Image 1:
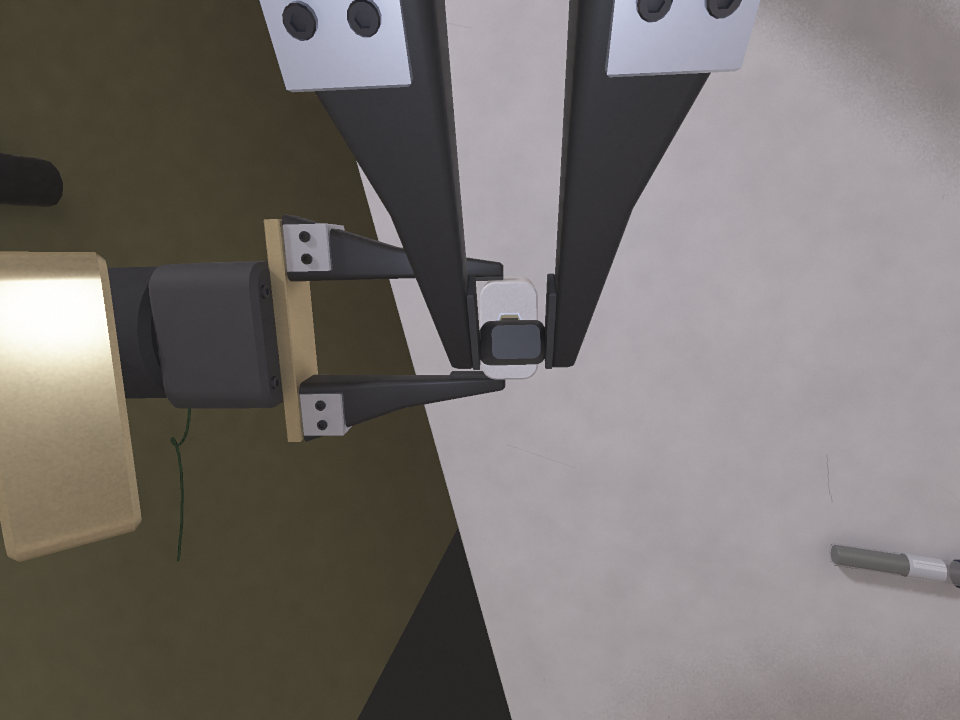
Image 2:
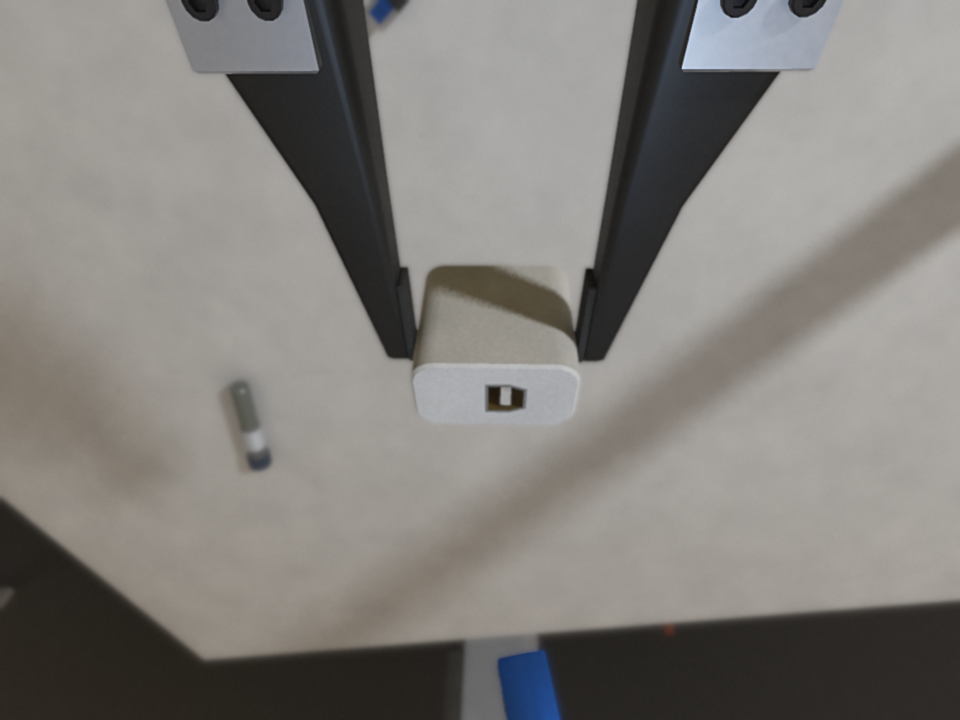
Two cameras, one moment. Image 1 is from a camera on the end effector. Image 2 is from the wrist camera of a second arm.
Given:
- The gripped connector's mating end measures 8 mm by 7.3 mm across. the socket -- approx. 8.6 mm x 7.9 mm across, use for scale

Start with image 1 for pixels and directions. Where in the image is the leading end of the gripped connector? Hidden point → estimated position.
(504, 345)
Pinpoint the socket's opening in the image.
(509, 325)
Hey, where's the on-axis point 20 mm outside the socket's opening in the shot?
(509, 334)
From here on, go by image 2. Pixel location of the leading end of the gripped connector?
(520, 656)
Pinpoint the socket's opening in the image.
(505, 398)
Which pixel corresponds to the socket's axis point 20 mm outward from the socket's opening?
(506, 480)
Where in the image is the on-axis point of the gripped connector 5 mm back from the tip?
(527, 694)
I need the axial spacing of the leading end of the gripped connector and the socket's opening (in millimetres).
51.1 mm
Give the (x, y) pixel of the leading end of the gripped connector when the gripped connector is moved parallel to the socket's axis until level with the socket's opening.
(514, 395)
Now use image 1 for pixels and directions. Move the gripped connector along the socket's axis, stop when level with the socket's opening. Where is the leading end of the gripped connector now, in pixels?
(506, 320)
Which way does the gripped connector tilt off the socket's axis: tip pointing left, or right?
left
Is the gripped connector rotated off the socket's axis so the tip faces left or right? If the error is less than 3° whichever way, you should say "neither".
left
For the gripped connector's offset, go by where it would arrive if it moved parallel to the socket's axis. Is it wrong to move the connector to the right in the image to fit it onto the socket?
No
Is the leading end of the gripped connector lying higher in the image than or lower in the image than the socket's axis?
higher
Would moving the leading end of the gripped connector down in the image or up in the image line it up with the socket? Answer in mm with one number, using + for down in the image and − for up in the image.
1.9
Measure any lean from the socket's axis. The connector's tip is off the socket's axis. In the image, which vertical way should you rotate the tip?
Up
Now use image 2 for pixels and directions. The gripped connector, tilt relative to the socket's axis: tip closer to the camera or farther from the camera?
closer
